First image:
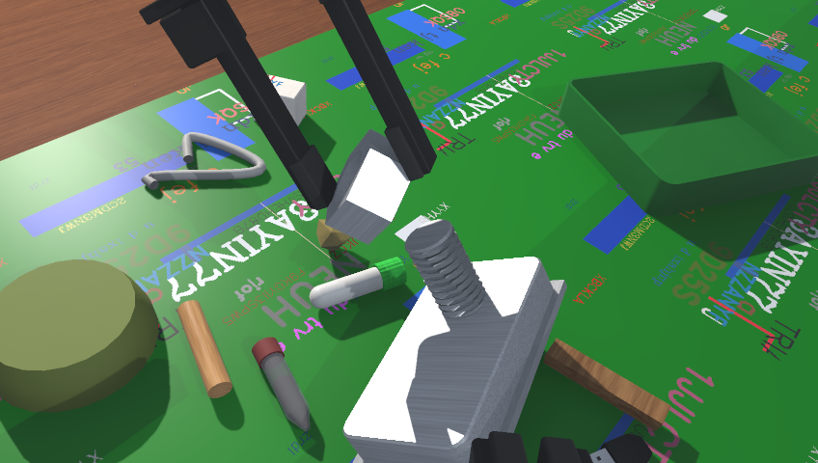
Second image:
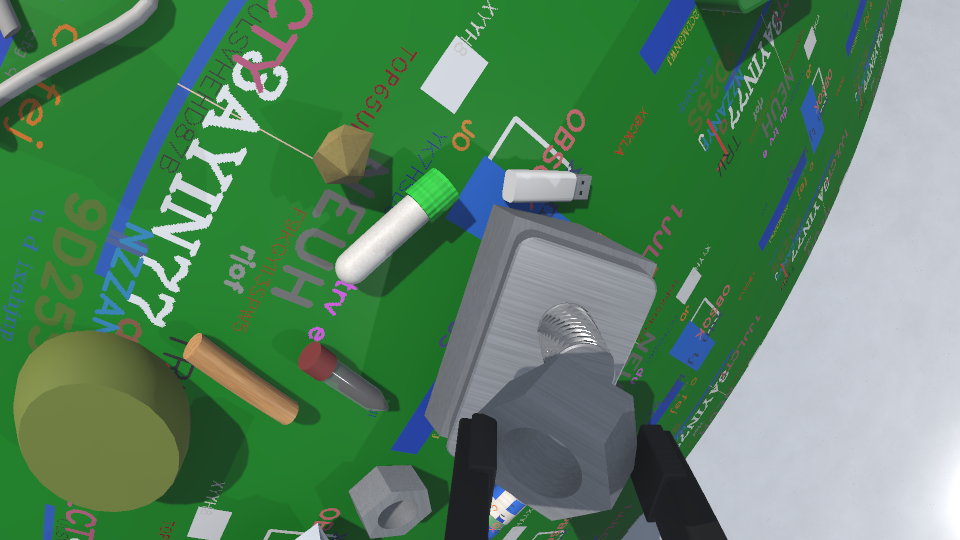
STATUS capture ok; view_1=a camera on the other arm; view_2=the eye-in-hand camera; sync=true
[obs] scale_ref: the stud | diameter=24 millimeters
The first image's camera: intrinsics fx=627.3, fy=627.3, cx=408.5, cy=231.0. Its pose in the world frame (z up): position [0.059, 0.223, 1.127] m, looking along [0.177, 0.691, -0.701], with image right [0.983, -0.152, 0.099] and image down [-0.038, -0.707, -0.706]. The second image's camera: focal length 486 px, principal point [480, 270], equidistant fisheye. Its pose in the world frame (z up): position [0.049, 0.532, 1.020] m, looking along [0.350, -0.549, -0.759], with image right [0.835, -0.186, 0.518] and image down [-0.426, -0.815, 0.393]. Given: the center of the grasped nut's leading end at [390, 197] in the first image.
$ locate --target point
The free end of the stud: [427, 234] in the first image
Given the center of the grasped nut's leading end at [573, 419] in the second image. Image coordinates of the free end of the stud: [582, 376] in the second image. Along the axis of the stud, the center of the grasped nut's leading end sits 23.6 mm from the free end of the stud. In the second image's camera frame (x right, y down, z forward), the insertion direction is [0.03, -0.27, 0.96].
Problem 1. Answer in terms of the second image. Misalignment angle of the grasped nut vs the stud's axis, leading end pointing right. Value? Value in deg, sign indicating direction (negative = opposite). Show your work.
Leading end at [573, 419]
20 mm back along its center line: [540, 463]
If it were straight, that would be at [584, 462]
The difference has a component of 43.1 px left
At about 3.91 px/mm, that's 43.1 / 3.91 = 11.0 mm
Its back end leans asin(11.0 / 20) = 33° that way, so its leading end points right
=> 33
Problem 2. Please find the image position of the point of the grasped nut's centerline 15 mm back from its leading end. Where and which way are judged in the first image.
[359, 181]
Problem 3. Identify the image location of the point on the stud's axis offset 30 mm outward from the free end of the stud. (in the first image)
[397, 178]
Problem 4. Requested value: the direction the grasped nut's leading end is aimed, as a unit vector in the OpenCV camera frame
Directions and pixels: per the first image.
[0.86, 0.42, 0.29]
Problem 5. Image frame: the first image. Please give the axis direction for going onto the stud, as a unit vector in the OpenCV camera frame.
[0.44, 0.78, 0.44]
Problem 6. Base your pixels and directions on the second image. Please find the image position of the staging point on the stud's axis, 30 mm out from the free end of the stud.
[599, 426]
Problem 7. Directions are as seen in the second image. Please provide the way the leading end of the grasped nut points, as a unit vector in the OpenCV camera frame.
[0.56, -0.35, 0.75]
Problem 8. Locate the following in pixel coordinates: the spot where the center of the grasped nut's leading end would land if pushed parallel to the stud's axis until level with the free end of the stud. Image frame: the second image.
[563, 381]
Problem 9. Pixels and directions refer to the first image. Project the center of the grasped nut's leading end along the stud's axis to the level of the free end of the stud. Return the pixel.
[414, 240]
